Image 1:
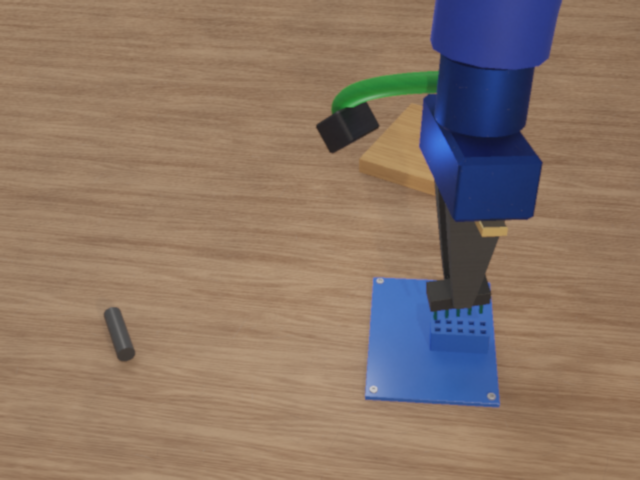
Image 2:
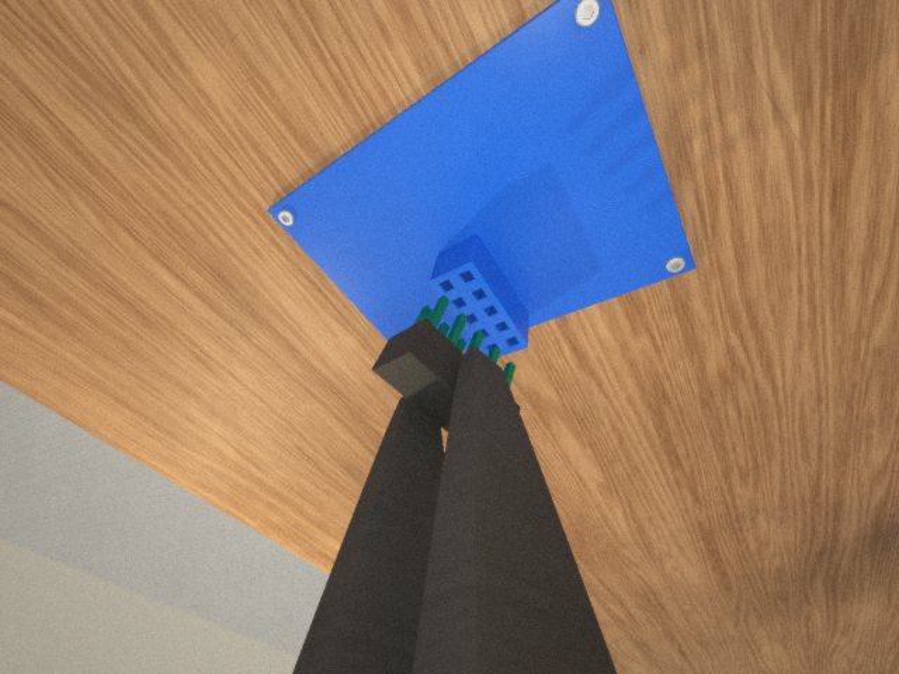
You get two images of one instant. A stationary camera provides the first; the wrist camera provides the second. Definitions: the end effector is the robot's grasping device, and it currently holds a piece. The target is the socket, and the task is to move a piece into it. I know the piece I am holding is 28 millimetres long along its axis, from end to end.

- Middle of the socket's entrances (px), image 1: [460, 326]
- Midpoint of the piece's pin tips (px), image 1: [456, 311]
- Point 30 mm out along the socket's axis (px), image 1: [463, 295]
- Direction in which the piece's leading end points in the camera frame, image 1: [0.07, 0.64, 0.76]
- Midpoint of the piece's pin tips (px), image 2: [470, 337]
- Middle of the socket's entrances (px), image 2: [480, 315]
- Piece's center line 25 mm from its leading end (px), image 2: [445, 399]
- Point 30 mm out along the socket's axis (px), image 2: [471, 380]
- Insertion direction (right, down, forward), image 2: [0.15, -0.68, 0.72]
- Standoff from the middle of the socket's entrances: 14.9 mm
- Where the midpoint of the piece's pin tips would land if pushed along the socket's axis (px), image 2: [475, 308]
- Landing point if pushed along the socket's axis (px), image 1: [455, 326]
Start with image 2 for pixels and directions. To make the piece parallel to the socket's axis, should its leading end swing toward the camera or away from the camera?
Away
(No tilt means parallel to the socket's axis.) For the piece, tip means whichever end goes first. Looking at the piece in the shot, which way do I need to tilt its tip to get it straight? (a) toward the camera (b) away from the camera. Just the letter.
b
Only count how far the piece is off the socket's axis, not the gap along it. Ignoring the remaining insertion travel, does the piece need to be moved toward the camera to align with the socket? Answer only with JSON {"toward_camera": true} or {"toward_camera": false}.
{"toward_camera": false}
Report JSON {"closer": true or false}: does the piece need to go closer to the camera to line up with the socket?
{"closer": false}
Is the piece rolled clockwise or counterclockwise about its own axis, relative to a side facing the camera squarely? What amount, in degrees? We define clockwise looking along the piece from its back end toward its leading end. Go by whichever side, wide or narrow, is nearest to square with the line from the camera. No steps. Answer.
Clockwise, 32°
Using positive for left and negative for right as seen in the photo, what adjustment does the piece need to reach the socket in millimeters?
-2.4 mm
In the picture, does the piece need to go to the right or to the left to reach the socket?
It needs to go to the right.
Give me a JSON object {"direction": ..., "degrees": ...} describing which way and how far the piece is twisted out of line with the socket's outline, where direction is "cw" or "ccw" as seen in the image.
{"direction": "ccw", "degrees": 11}
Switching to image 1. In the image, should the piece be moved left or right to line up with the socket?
Right
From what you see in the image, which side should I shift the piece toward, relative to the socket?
The right
